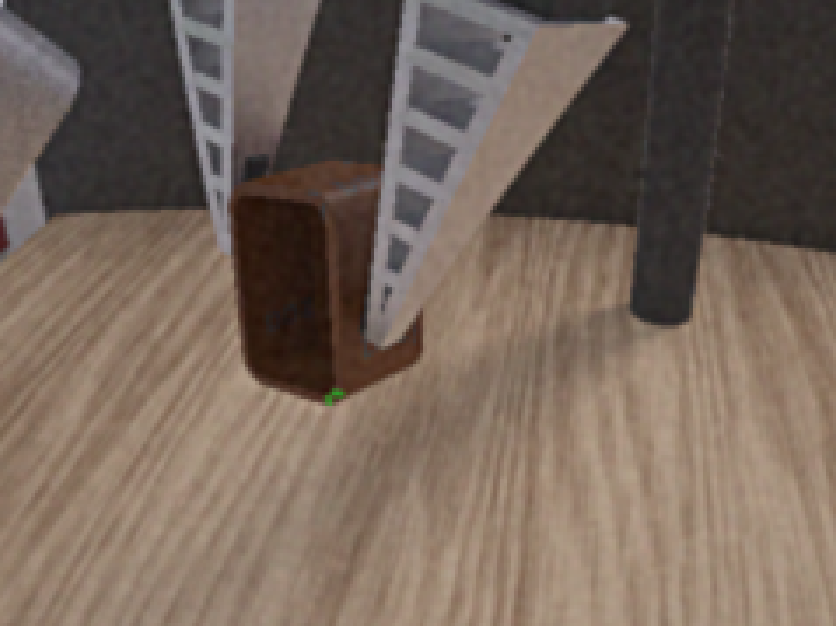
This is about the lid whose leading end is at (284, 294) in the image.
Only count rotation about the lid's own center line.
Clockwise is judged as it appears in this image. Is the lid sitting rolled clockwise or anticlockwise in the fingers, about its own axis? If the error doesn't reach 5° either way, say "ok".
Anticlockwise
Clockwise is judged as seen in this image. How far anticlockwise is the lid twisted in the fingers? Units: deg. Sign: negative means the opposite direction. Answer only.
17
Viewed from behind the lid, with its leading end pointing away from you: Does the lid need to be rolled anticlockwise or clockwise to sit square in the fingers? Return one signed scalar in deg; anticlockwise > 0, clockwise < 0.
17
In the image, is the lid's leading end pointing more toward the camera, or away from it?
Toward
